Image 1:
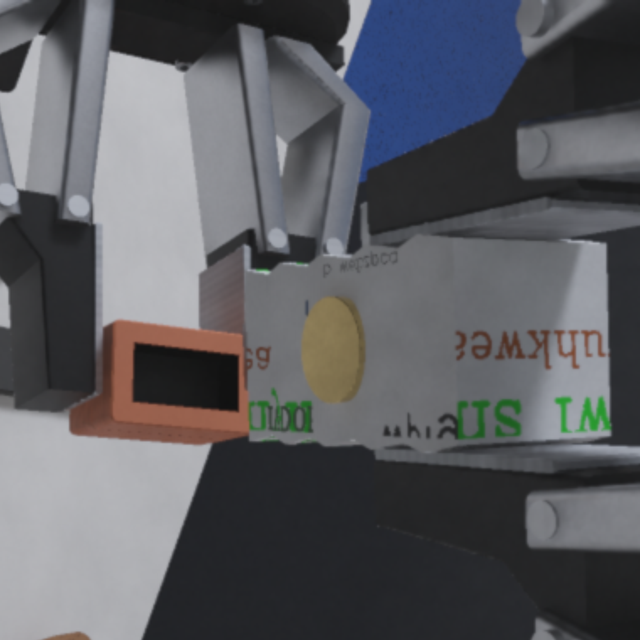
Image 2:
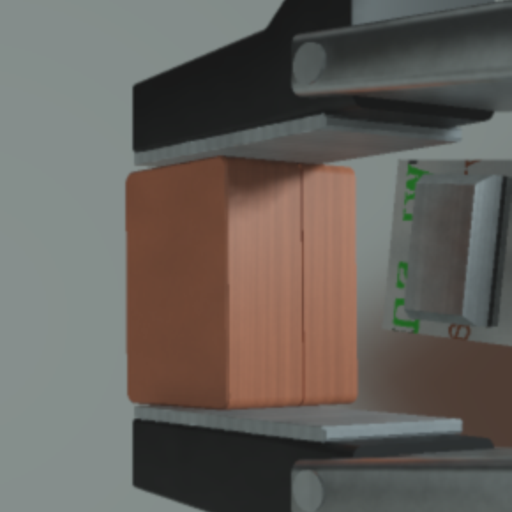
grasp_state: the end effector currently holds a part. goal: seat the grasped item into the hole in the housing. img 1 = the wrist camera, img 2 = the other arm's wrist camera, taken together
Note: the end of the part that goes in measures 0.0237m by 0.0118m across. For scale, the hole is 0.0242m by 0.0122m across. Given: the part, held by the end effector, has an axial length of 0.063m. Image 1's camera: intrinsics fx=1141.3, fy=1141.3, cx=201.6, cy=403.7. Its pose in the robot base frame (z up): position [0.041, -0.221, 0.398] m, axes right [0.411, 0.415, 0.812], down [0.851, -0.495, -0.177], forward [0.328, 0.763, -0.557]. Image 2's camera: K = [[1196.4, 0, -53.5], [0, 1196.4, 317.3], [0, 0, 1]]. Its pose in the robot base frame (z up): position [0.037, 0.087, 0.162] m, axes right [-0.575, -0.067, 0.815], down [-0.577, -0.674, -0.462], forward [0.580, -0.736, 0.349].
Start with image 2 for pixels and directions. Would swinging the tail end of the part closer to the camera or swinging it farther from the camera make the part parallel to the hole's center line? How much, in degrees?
8 degrees closer
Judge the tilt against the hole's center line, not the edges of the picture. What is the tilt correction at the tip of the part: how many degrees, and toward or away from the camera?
8° away from the camera
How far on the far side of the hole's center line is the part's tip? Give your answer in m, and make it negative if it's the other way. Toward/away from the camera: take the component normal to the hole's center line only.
0.0005
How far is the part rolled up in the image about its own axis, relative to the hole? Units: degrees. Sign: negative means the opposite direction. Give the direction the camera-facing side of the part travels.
-7
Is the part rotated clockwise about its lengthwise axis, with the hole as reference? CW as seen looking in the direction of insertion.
no
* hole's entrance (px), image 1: (187, 377)
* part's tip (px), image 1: (291, 356)
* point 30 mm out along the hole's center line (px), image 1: (260, 352)
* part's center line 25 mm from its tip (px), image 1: (371, 351)
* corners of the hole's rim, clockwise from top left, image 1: (133, 341), (239, 354), (238, 412), (131, 402)
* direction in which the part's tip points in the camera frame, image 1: [-0.45, 0.00, 0.89]
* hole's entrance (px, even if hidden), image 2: (301, 287)
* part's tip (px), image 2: (438, 248)
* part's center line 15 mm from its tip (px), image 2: (488, 251)
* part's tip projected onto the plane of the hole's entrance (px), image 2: (300, 242)
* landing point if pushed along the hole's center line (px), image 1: (215, 380)
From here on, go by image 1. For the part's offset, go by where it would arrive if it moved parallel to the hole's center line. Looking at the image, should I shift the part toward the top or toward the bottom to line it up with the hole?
Shift it toward the top of the image.
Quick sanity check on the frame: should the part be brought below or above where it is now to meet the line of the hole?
Above
